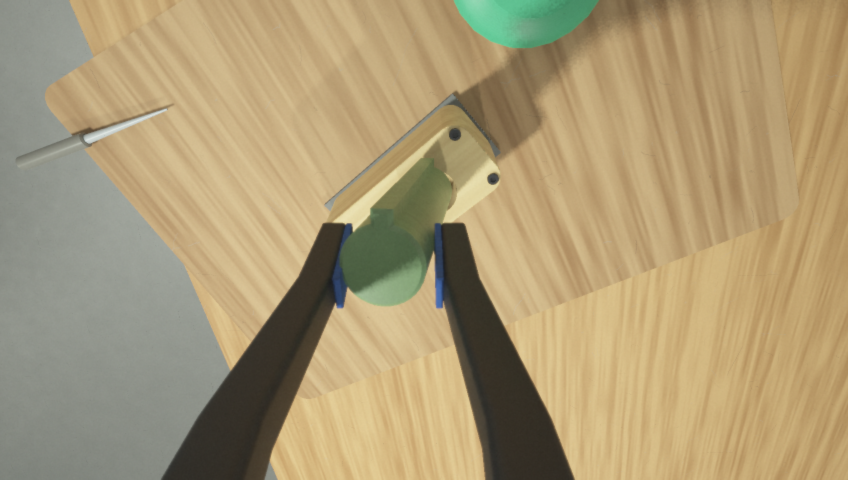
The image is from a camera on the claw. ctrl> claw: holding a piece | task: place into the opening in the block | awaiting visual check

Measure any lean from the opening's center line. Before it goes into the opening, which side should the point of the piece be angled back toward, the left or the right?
It should be angled back toward the left.
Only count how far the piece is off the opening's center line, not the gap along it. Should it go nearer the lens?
No
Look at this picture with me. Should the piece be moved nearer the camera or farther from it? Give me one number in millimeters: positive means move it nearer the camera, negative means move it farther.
-3.4 mm
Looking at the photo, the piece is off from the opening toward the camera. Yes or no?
Yes
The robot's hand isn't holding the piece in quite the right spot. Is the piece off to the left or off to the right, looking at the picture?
It's off to the left.
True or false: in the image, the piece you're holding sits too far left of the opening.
True
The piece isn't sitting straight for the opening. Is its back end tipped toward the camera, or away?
Toward
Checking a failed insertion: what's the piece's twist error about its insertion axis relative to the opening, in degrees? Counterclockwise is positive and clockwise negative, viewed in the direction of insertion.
-41°
